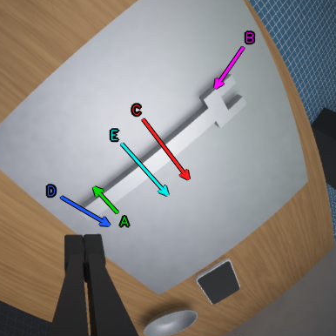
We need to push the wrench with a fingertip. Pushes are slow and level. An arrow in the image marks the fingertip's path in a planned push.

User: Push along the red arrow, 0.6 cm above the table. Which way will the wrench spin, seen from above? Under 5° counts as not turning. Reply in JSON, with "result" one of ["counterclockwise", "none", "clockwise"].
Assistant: {"result": "counterclockwise"}
